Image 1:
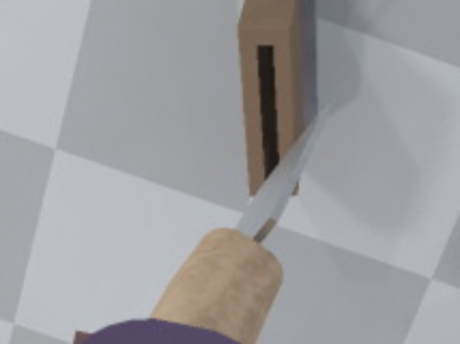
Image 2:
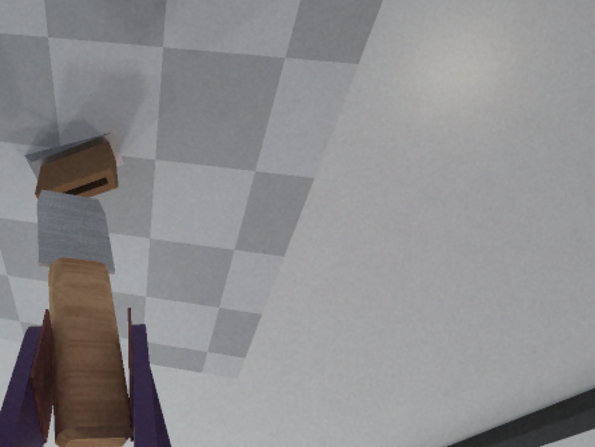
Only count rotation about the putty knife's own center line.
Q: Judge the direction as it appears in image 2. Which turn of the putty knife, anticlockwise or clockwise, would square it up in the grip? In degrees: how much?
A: anticlockwise, 18°

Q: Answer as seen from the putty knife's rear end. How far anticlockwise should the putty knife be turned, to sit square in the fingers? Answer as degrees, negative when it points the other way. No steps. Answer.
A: 18

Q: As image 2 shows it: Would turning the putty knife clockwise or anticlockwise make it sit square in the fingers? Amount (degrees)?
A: anticlockwise, 18°
